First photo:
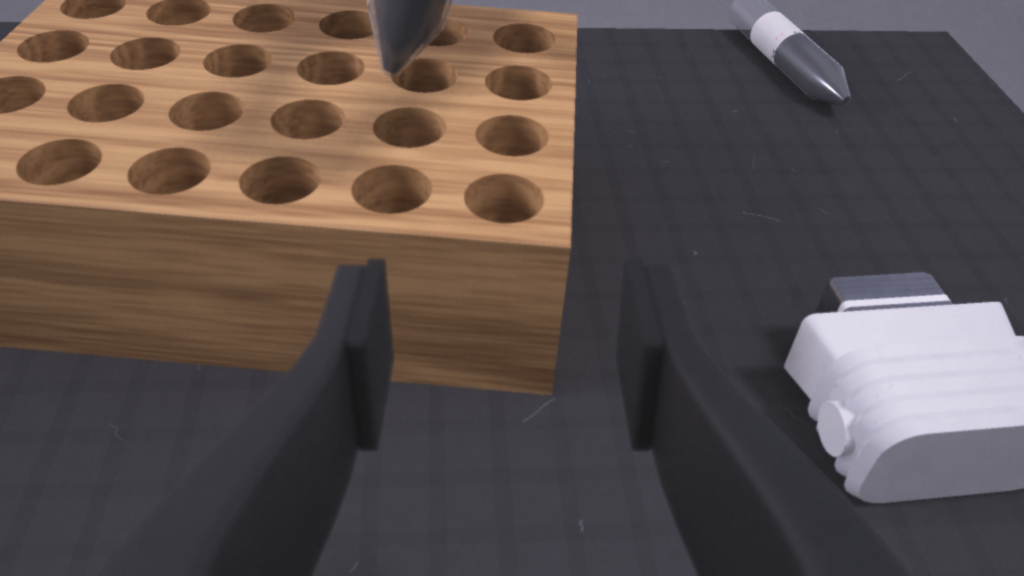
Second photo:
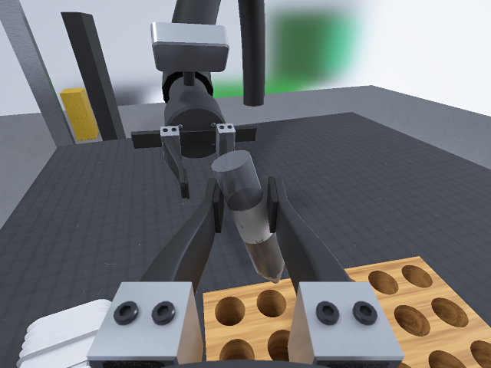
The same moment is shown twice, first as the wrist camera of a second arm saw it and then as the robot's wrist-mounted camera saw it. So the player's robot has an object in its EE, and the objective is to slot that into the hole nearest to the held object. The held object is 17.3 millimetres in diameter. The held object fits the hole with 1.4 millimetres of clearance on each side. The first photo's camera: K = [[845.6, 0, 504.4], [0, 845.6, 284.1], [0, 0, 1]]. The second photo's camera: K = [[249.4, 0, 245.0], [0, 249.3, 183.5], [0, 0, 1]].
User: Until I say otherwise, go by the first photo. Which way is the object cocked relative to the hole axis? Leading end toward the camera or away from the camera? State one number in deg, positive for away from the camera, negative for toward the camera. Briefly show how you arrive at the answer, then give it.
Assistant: Leading end at (390, 71)
10 mm back along its center line: (400, 34)
If it were straight, that would be at (388, 30)
The difference has a component of 2.3 px toward the camera
At about 2.15 px/mm, that's 2.3 / 2.15 = 1.1 mm
Its top leans asin(1.1 / 10) = 6° that way, so its leading end points away from the camera
=> 6
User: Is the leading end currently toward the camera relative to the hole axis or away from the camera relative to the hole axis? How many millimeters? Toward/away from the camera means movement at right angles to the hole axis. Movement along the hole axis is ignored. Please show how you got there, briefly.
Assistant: The first photo: leading end at (390, 71), hole at (391, 188)
The second photo: leading end at (275, 280), hole at (271, 302)
Let g be the gap along the axis, d the offset away from the first photo's camera, and s the offset to the right in the first photo
s ≈ 1.2 mm
In the first photo it looks 26.7 mm out along the axis: 0.8 g + 0.6 d = 26.7
In the second photo it looks 12.3 mm out along the axis: 0.53 g - 0.71 d - 0.46 s = 12.3
Solving: g = 30.1 mm, d = 4.4 mm
=> Away, 4.4 mm
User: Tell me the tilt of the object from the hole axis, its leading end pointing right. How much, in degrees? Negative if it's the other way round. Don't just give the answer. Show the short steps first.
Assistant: Leading end at (390, 71)
10 mm back along its center line: (400, 34)
If it were straight, that would be at (388, 30)
The difference has a component of 12.3 px right
At about 4.57 px/mm, that's 12.3 / 4.57 = 2.7 mm
Its top leans asin(2.7 / 10) = 16° that way, so its leading end points left
=> -16
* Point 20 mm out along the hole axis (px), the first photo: (387, 119)
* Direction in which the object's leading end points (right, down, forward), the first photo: [-0.32, 0.63, 0.70]
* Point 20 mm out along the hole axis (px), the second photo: (273, 284)
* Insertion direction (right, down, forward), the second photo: [0.00, 0.84, 0.54]
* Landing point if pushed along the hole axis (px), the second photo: (272, 309)
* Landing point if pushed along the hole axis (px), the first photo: (396, 177)
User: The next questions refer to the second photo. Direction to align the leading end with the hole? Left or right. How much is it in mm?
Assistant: Left, 1.5 mm
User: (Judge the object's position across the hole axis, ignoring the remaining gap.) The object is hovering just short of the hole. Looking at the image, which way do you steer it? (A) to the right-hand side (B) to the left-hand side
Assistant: B
